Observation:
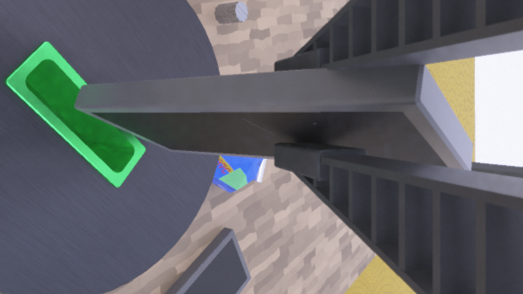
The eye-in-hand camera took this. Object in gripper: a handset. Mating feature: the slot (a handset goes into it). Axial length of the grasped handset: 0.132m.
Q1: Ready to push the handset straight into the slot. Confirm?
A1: No. Tilt the handset's back end 3° down in the image, pivoting on its tip. Twist it 20° clockwise, as seen from its back end. Shift the handset 14.4 mm closer to the camera. Then guide it straight in.
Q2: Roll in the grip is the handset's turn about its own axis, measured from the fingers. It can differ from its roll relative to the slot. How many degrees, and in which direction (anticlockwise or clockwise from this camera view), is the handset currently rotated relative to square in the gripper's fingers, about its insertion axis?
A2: 22°, clockwise
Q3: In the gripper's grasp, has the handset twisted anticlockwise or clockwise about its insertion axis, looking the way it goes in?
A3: Clockwise
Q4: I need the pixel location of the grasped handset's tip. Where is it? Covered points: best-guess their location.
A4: [130, 121]
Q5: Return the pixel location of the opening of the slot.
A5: [85, 120]
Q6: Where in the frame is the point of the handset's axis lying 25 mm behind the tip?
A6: [169, 121]
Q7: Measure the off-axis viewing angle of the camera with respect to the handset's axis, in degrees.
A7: 38
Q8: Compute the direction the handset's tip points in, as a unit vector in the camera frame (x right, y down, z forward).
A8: [-0.79, 0.00, 0.61]
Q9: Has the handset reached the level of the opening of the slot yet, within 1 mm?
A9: No
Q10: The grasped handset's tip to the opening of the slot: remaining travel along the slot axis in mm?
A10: 11.6 mm
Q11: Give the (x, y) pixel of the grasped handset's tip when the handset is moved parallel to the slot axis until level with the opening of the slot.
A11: [114, 120]
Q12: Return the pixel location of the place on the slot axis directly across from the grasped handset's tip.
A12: [101, 121]
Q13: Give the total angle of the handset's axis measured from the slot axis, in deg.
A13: 3
